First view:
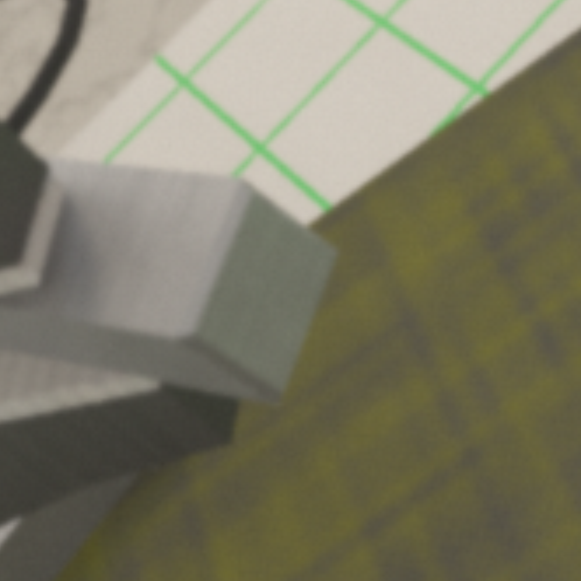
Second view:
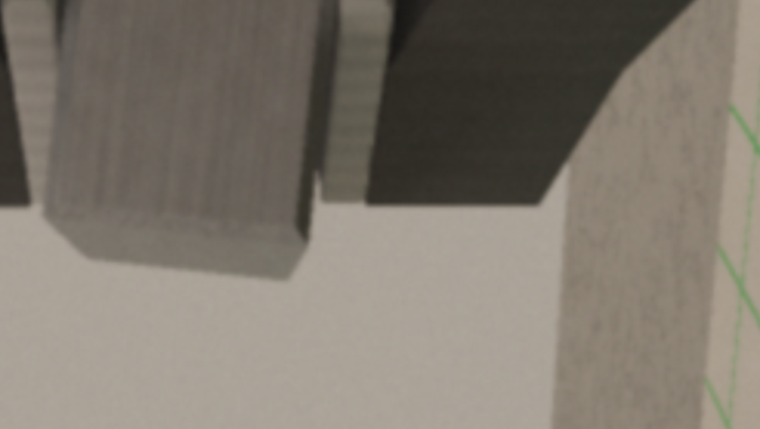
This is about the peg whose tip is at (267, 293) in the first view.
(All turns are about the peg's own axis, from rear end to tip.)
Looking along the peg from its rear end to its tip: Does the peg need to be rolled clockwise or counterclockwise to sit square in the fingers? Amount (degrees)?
7 degrees counterclockwise
